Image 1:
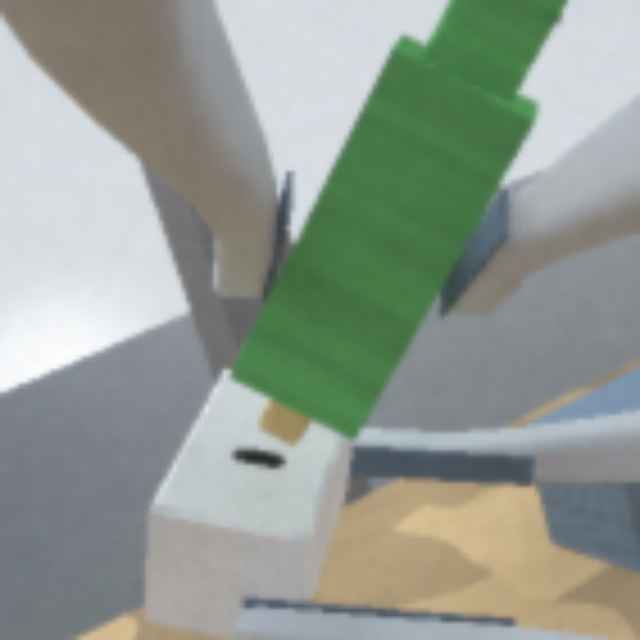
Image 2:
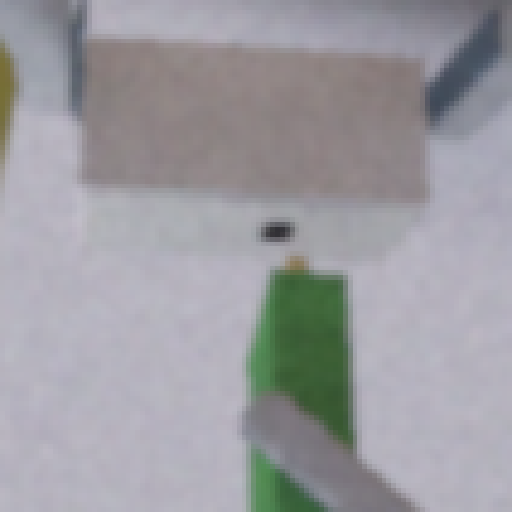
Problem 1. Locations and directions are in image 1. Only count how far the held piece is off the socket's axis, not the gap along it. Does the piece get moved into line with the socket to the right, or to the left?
left

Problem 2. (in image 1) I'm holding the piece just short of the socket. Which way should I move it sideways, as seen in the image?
Left.

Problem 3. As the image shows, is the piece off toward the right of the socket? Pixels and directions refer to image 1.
Yes

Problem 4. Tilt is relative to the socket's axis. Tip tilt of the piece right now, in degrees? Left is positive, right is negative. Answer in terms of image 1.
+18°

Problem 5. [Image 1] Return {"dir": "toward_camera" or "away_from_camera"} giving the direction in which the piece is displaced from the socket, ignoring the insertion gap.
{"dir": "toward_camera"}

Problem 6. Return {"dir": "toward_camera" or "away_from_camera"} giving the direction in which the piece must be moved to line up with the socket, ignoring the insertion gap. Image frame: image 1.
{"dir": "away_from_camera"}

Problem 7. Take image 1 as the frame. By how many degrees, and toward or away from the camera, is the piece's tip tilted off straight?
2 degrees, away from the camera.

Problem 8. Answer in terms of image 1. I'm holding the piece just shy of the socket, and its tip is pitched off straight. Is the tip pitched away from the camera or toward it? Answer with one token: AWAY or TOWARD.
AWAY

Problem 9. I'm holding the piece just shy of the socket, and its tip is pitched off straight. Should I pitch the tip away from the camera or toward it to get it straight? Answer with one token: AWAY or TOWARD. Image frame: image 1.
TOWARD

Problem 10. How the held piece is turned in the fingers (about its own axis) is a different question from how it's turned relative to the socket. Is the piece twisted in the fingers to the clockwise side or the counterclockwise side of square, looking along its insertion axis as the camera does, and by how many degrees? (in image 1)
the clockwise side, 15 degrees

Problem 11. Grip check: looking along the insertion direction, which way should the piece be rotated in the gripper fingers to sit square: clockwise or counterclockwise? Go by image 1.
Counterclockwise

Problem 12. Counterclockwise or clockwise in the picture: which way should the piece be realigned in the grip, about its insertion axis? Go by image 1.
counterclockwise
